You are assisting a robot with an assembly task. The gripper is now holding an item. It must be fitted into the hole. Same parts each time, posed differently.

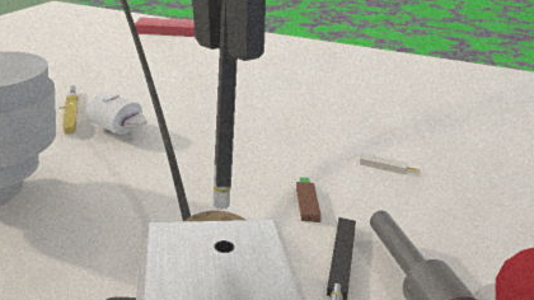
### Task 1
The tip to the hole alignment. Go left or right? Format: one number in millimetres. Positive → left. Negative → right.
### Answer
-0.9
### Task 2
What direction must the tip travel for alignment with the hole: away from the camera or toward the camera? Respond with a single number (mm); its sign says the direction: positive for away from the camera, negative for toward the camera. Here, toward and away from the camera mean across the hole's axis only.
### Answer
-2.3
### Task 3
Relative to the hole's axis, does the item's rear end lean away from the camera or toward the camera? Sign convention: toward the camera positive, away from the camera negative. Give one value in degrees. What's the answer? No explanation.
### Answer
0
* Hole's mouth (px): (224, 246)
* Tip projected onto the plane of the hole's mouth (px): (220, 240)

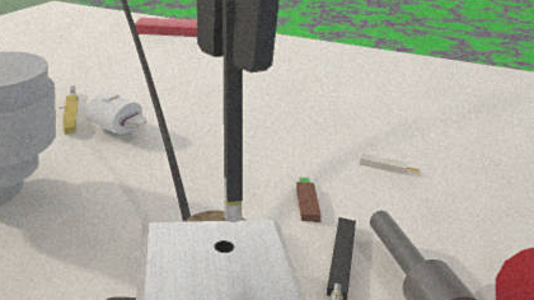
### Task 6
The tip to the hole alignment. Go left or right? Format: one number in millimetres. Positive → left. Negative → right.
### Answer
1.8
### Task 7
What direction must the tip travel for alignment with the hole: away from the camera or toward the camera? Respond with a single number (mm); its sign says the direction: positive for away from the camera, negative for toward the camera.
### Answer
2.8
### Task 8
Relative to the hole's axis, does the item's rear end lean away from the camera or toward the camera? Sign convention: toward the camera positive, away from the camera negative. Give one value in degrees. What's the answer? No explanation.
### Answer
4
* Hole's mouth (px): (224, 246)
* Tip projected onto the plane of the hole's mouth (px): (232, 255)

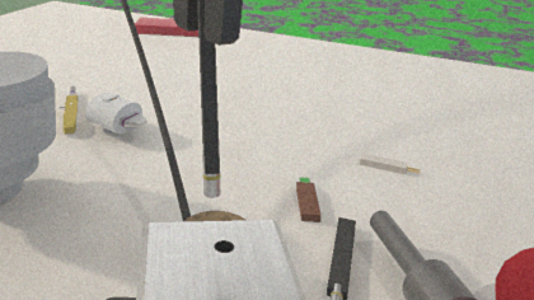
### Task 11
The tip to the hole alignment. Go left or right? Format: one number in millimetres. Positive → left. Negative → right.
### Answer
-2.9
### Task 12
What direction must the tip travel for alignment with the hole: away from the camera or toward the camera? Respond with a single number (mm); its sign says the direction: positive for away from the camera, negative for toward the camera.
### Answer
-0.6
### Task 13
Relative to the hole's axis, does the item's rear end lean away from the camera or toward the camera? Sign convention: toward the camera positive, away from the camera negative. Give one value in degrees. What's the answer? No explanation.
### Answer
-4
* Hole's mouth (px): (224, 246)
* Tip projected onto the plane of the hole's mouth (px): (211, 244)

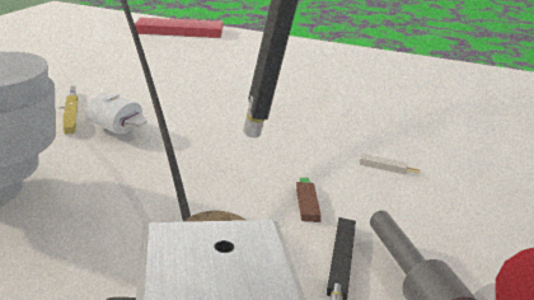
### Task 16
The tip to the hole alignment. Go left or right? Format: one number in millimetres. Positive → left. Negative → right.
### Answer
5.2
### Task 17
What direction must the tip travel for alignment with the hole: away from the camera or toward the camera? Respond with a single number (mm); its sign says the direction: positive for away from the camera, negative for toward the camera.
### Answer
4.3
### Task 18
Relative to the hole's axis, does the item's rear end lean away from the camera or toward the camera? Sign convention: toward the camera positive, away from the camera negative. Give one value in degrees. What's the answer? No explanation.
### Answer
15
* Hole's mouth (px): (224, 246)
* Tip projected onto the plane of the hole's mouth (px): (248, 260)

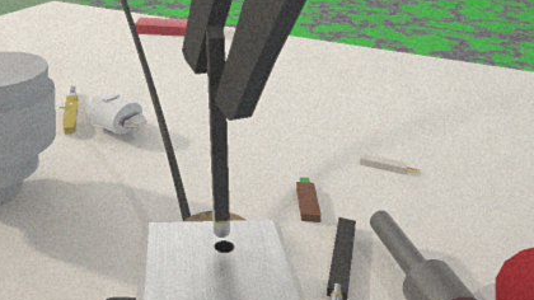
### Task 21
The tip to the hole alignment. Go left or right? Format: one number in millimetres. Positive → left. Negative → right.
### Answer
-0.7
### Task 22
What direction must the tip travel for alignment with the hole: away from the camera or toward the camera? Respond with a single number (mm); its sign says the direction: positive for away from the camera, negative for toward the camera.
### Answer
-1.1
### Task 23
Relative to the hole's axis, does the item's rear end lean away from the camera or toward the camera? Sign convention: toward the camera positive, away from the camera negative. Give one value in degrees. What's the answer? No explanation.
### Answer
11
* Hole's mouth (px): (224, 246)
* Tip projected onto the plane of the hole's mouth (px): (221, 243)

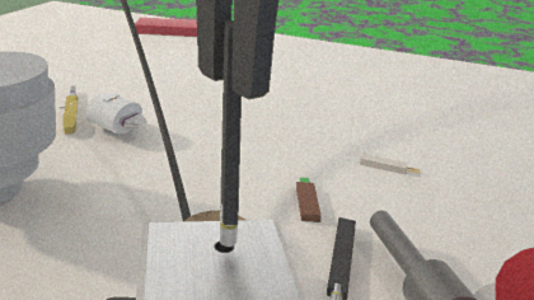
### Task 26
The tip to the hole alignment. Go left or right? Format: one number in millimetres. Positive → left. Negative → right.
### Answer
0.9
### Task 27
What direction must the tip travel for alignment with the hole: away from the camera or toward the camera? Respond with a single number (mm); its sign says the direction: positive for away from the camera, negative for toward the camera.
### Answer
1.3
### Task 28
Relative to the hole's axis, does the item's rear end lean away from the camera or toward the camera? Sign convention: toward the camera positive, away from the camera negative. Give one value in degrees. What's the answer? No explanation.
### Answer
0
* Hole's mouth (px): (224, 246)
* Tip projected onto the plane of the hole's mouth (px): (228, 250)

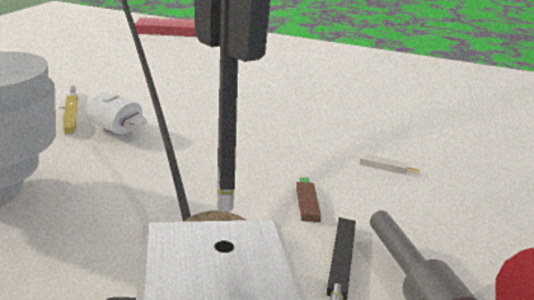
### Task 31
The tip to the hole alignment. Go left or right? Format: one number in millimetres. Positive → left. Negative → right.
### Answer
0.0
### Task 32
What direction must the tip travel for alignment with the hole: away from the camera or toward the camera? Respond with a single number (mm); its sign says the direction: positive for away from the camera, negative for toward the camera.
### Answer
0.0
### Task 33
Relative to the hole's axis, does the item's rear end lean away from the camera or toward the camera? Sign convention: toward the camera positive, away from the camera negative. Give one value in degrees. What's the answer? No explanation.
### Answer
0
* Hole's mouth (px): (224, 246)
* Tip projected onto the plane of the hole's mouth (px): (224, 246)

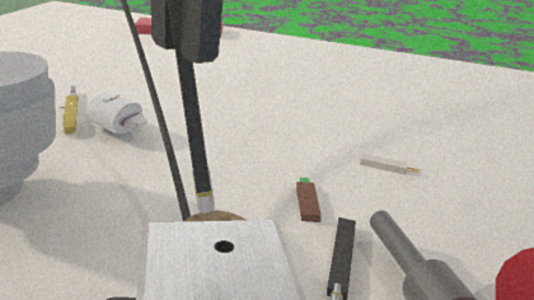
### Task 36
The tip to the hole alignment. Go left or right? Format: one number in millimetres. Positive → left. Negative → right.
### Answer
-4.1
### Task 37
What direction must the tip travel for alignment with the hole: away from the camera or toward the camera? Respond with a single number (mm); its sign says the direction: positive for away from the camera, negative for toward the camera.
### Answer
2.5
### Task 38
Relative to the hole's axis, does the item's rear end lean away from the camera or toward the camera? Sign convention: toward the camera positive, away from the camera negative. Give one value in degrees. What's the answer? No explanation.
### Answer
5
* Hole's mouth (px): (224, 246)
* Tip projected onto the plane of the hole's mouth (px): (205, 253)
